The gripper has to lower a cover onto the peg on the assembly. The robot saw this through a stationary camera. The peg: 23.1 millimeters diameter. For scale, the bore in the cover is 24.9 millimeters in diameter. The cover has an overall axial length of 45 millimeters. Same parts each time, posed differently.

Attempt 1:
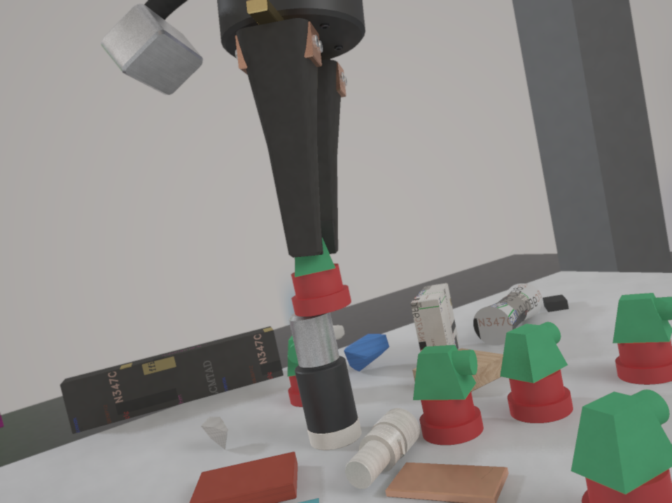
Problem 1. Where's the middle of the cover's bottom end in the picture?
(323, 307)

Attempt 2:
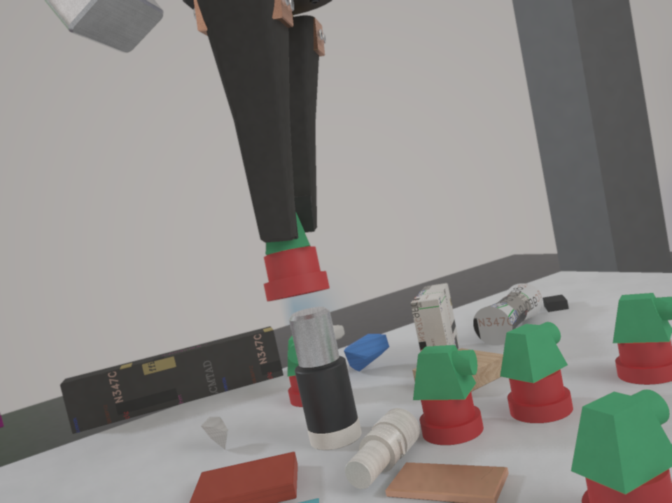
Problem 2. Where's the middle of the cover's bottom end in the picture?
(298, 295)

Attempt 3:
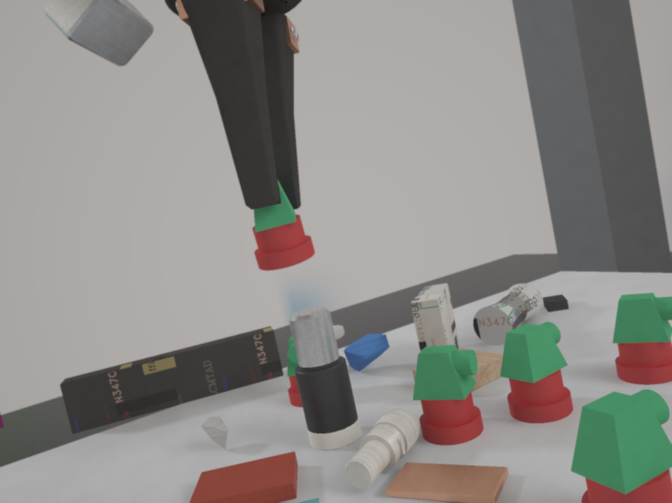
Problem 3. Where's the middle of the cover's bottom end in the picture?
(287, 259)

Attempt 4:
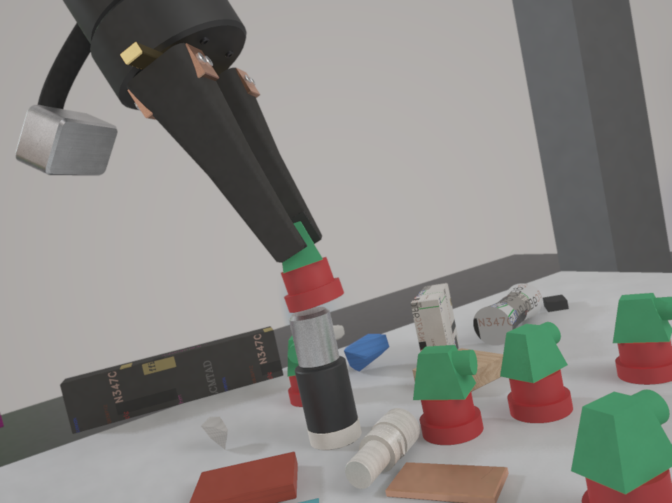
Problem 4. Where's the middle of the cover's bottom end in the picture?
(316, 302)
